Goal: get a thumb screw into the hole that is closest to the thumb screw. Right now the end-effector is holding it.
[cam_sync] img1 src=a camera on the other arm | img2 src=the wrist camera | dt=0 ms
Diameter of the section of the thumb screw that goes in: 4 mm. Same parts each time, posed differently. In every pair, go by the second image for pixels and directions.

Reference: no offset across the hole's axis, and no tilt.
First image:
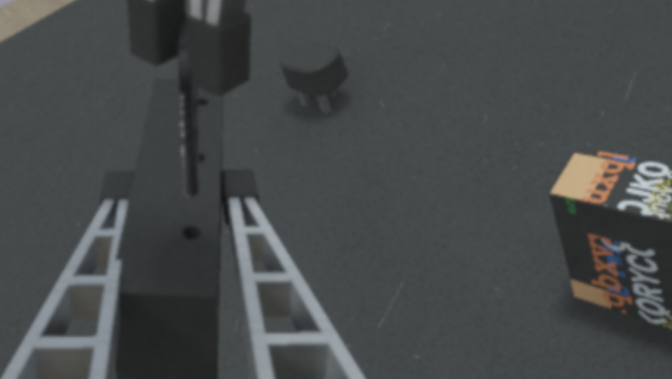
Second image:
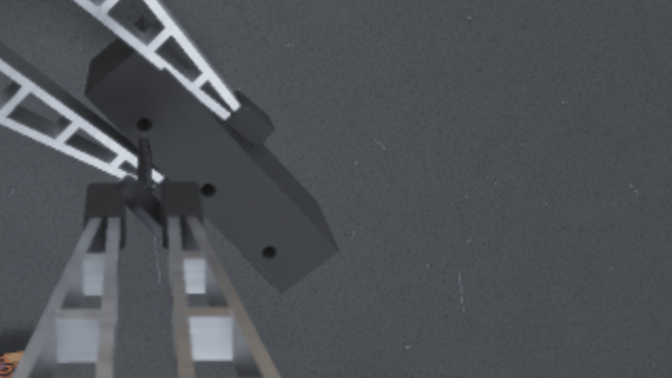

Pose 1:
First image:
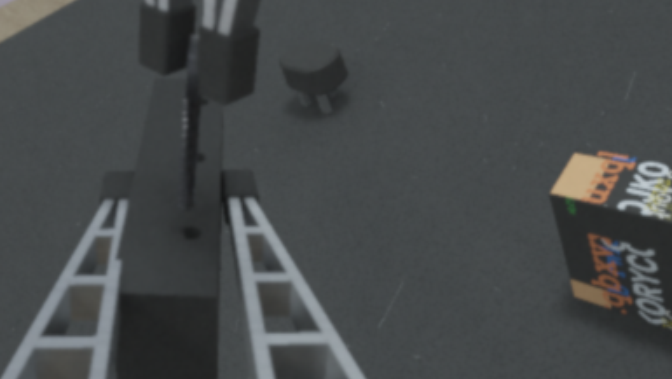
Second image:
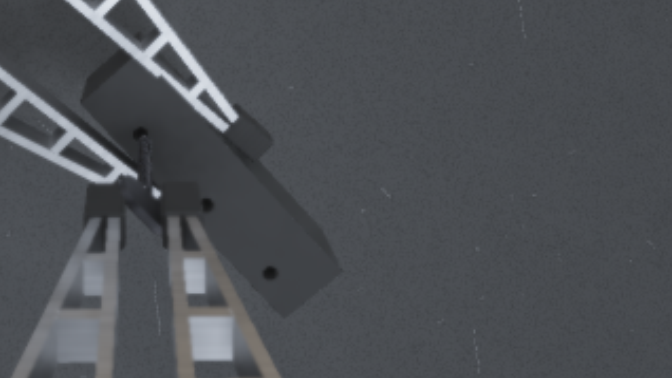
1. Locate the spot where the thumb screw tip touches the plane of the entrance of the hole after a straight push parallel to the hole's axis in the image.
(144, 133)

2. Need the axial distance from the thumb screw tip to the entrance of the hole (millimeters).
7 mm

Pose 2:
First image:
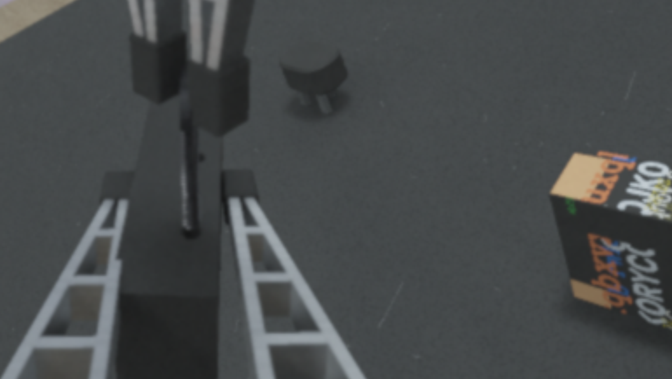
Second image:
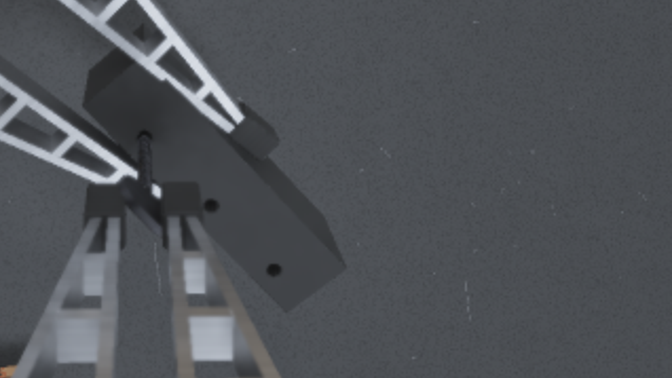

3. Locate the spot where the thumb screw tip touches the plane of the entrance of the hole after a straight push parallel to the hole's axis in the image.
(144, 138)

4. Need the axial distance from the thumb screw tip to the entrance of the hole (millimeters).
2 mm

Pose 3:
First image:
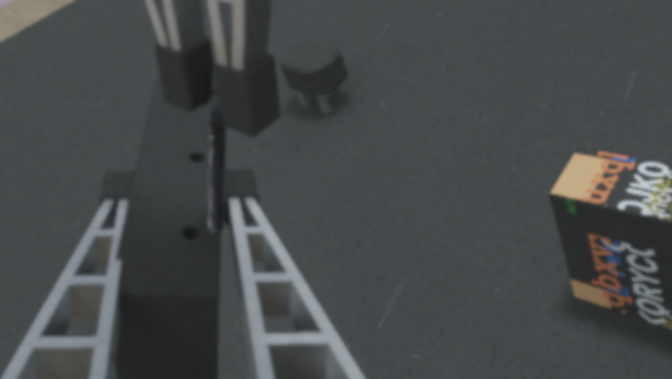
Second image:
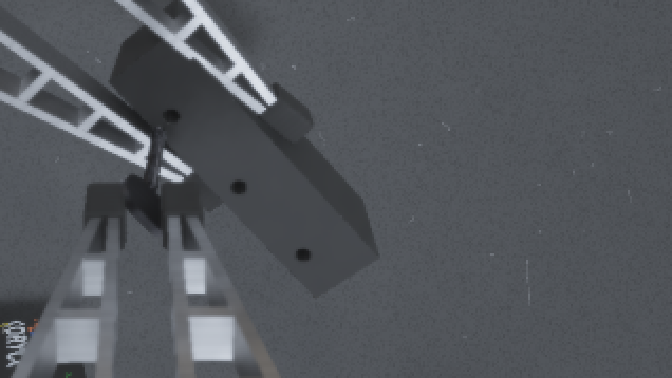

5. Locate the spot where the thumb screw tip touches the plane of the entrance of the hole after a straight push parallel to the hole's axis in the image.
(159, 131)

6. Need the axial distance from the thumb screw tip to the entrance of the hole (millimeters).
0 mm

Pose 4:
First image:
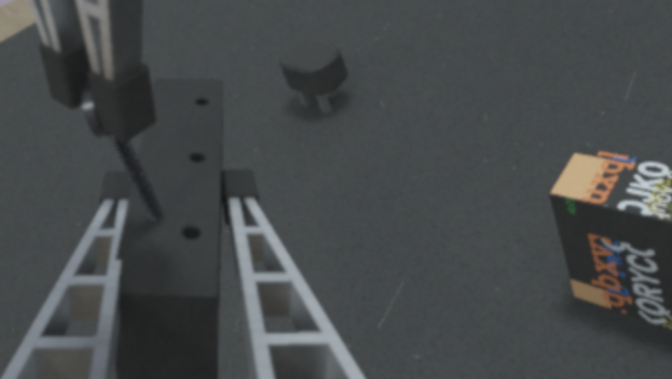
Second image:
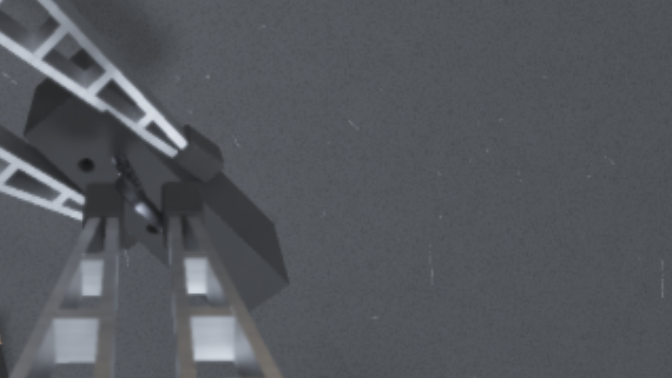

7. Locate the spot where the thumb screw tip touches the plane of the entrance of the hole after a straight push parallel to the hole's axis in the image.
(119, 157)

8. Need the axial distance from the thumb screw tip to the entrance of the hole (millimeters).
1 mm

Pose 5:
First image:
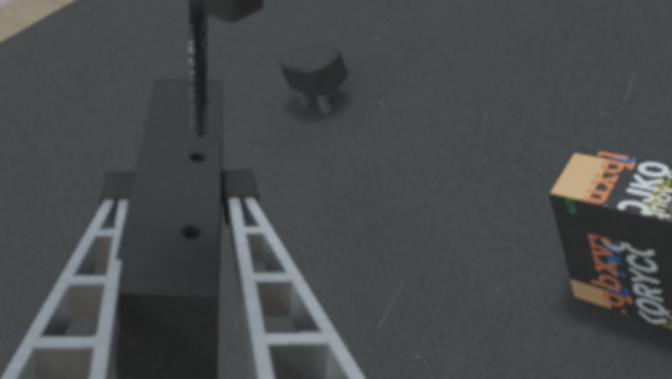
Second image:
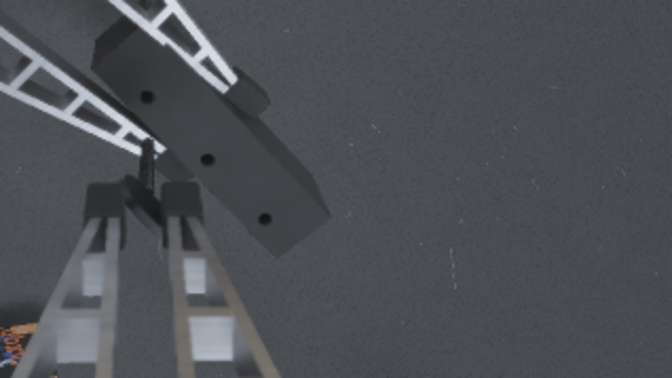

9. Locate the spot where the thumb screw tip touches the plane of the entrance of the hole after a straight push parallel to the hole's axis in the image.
(146, 106)

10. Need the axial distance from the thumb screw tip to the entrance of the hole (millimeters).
26 mm
